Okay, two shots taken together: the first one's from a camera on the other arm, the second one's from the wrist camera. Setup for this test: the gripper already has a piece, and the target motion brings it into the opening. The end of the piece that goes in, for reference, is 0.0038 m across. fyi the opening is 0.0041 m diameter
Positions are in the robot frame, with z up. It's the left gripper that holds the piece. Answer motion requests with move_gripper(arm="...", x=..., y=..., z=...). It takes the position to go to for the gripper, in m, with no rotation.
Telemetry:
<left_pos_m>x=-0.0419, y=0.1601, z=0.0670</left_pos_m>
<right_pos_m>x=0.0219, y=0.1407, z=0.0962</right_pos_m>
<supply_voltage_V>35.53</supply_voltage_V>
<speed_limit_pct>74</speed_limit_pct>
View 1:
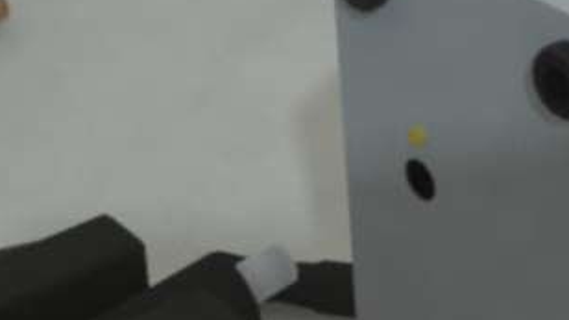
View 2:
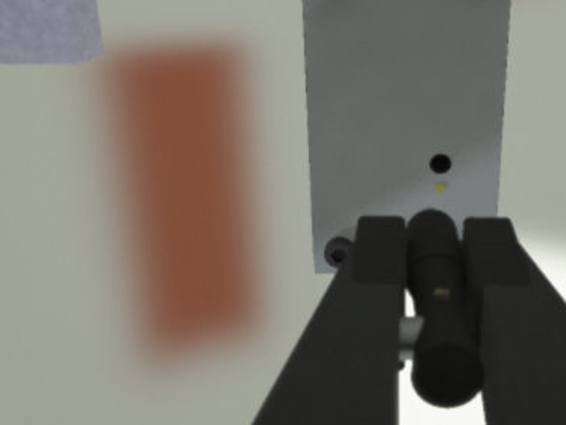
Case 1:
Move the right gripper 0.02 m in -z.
move_gripper(arm="right", x=0.0219, y=0.1407, z=0.0762)
